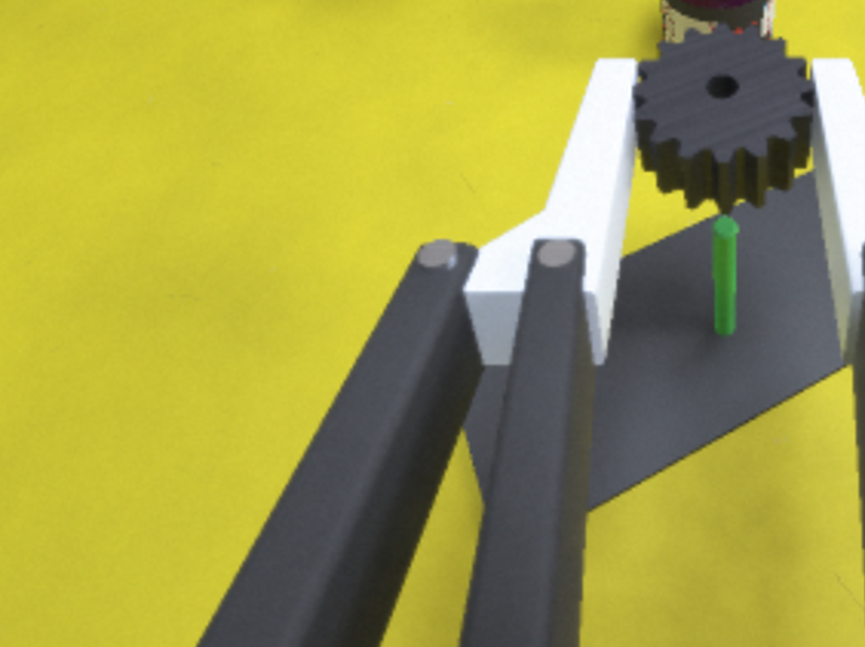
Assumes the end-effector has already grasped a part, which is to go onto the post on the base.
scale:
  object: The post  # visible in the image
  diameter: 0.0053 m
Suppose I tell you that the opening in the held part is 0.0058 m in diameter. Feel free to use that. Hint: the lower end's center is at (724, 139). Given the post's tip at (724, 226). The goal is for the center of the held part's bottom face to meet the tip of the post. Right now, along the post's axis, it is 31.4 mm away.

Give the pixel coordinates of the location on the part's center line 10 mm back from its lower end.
(723, 104)

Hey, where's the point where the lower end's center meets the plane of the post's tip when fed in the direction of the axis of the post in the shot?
(724, 223)

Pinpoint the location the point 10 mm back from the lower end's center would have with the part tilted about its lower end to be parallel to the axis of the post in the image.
(724, 106)

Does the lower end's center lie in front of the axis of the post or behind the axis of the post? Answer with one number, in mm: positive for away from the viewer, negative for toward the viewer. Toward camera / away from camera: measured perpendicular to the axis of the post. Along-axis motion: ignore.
0.8

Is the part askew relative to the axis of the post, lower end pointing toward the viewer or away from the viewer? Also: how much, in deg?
Toward, 3°

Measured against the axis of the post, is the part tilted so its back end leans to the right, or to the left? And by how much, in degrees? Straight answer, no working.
Left, 1°
